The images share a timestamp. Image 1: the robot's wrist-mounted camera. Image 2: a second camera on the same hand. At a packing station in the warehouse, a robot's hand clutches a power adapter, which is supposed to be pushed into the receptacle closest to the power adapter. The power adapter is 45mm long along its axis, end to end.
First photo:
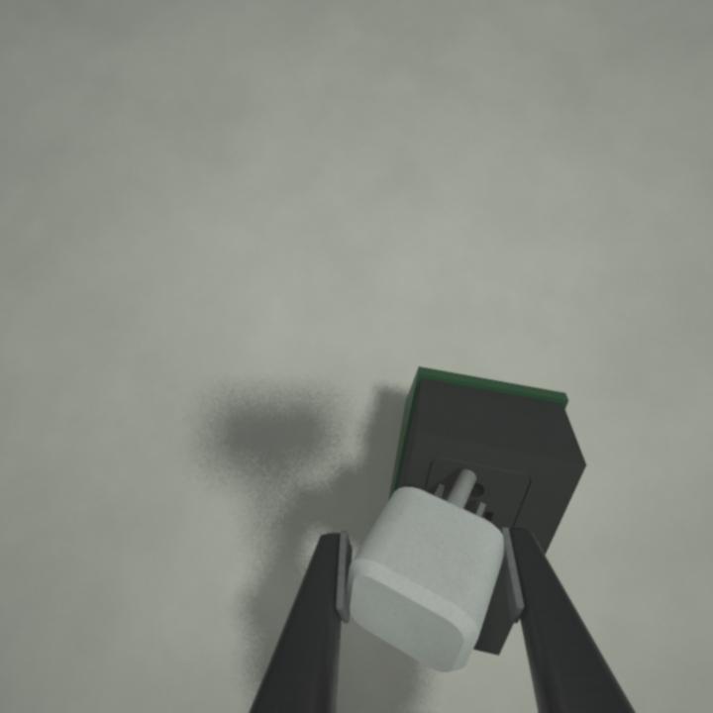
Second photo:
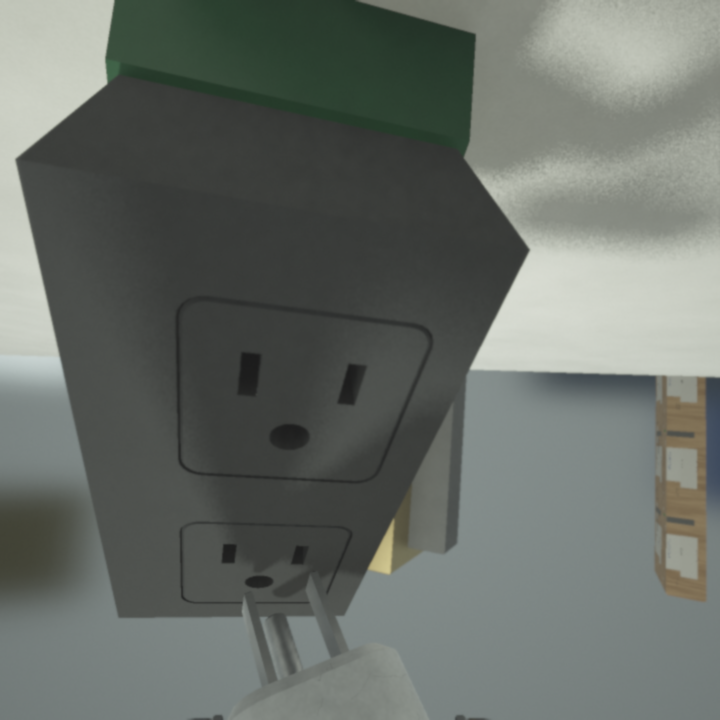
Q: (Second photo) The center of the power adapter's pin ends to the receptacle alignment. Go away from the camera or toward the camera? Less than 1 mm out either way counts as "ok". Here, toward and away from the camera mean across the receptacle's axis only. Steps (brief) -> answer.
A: The second photo: leading end at (276, 603), receptacle at (262, 568)
The first photo: leading end at (464, 488), receptacle at (470, 504)
Let g be the gap along the axis, d the offset away from the second photo's camera, and s the offset to the right in the second photo
s ≈ 3.1 mm
In the second photo it looks 6.4 mm out along the axis: 0.9 g + 0.43 d - 0.01 s = 6.4
In the first photo it looks -4.3 mm out along the axis: 0.7 g - 0.7 d - 0.13 s = -4.3
Solving: g = 3.0 mm, d = 8.6 mm
So: Toward

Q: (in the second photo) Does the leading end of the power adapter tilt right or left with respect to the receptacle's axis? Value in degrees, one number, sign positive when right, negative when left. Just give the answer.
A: -19

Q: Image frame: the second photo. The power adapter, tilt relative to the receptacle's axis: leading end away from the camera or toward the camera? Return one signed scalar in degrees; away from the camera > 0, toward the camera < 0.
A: +4
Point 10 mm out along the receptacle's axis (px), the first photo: (471, 529)
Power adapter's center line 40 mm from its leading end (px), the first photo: (411, 605)
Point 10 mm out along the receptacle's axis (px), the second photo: (259, 624)
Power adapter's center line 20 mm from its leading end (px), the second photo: (312, 715)
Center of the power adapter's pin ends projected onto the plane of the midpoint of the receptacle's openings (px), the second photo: (277, 587)
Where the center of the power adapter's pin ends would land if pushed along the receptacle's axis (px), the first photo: (463, 481)
